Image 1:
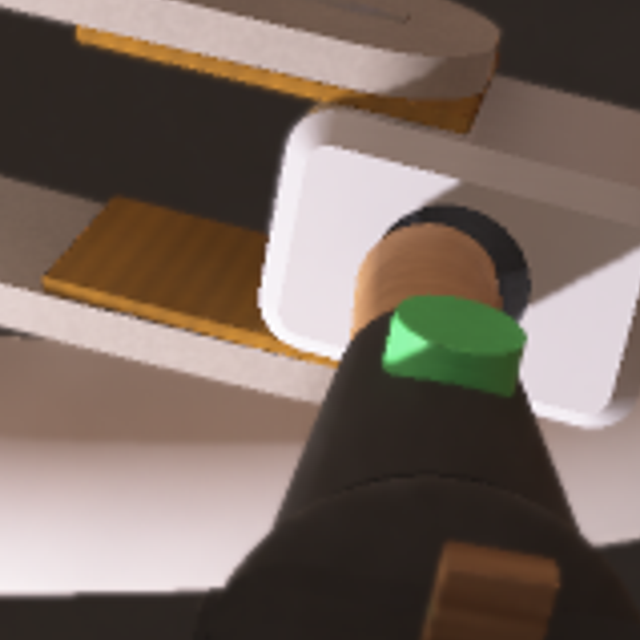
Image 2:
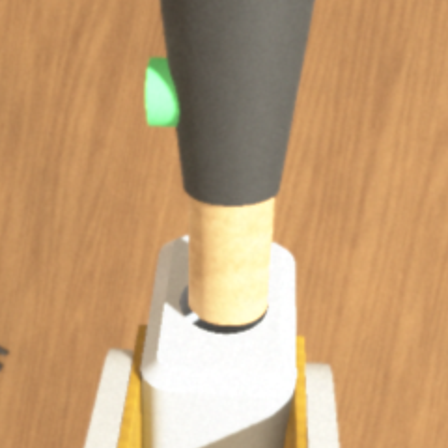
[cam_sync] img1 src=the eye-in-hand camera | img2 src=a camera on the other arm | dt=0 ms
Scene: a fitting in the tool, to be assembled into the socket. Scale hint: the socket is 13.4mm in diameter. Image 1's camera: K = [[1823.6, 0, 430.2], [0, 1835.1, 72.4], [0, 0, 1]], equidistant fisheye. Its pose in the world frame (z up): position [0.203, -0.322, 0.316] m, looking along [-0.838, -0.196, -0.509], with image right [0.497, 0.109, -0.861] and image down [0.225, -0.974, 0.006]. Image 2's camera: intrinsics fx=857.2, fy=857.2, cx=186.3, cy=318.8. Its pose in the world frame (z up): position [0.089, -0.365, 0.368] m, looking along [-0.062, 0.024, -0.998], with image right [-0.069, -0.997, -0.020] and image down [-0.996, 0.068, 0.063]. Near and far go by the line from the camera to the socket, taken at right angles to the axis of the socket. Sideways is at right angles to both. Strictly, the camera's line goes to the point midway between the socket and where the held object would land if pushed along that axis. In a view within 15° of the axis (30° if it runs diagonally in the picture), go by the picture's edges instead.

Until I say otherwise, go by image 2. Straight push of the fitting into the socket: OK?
No. Tilt the fitting's tail end 2 degrees to the right and 11 degrees nearer to the camera, pivoting on its tip. Shift the fitting 0.6 mm to the left and 1.6 mm further from the camera. Then push it straight in.
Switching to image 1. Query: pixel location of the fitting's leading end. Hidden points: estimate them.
(427, 288)
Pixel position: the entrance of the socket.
(450, 281)
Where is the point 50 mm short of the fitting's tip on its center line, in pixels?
(425, 620)
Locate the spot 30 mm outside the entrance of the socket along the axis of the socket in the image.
(366, 444)
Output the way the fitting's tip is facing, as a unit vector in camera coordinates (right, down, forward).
[0.00, -0.27, 0.96]
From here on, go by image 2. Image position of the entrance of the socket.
(223, 302)
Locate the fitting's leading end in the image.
(227, 304)
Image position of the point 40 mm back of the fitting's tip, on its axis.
(236, 27)
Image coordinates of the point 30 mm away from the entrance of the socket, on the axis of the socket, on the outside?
(236, 129)
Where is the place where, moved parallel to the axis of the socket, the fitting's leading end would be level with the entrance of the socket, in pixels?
(227, 310)
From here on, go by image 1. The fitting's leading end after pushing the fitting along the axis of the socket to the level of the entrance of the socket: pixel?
(430, 283)
